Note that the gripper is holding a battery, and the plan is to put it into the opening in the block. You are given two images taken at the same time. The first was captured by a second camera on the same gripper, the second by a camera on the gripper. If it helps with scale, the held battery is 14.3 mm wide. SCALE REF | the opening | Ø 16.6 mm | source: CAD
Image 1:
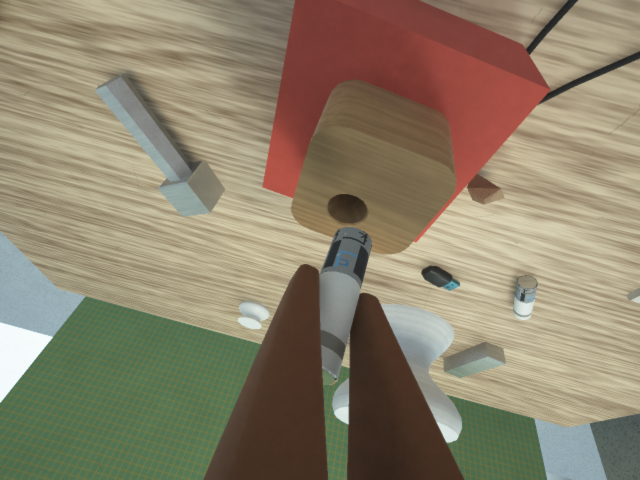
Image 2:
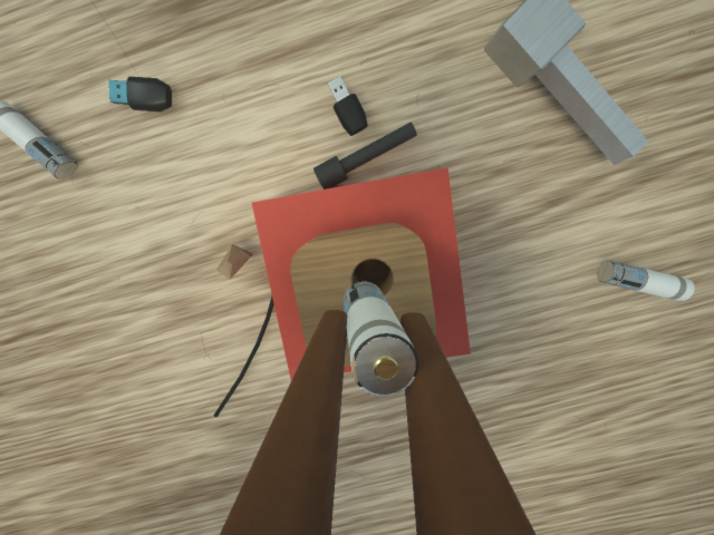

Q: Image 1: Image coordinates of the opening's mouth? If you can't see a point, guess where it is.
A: (346, 210)
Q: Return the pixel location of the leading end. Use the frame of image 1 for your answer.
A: (353, 240)
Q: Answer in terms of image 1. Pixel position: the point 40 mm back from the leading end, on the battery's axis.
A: (321, 339)
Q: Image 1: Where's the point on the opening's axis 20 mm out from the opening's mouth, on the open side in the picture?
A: (338, 247)
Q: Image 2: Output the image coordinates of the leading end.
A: (363, 301)
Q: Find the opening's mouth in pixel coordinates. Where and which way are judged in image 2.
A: (372, 279)
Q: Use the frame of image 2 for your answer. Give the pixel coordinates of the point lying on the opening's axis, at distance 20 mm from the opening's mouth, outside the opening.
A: (373, 292)
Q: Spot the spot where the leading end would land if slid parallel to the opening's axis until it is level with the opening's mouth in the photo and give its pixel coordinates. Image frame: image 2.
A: (363, 289)
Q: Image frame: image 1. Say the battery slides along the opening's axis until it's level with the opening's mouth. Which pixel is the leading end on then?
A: (358, 208)
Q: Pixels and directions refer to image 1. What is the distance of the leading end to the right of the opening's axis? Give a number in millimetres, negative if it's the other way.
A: +4.7
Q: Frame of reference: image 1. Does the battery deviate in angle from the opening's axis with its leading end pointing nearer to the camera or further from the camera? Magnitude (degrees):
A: Further, 2.1°
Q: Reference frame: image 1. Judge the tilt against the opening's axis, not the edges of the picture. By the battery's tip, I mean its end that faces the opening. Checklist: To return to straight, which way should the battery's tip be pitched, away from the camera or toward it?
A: The tip should be pitched 2.1° toward the camera.
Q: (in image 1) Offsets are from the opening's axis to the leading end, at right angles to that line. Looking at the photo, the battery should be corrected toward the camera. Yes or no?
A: No
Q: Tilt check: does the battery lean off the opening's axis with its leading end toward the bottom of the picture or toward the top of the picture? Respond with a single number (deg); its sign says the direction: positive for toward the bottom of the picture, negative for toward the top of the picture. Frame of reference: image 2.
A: 0.0
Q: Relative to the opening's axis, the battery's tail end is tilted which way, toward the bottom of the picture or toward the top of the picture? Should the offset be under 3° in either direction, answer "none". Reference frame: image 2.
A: none
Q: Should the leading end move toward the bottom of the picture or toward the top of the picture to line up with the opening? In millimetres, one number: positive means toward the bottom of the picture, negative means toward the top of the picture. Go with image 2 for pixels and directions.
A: -3.9
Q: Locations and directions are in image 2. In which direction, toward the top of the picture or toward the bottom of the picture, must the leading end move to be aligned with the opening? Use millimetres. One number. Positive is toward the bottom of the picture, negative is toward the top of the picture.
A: -3.9
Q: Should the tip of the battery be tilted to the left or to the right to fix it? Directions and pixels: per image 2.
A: The tip should be tilted to the right.
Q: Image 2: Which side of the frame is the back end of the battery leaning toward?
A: Right
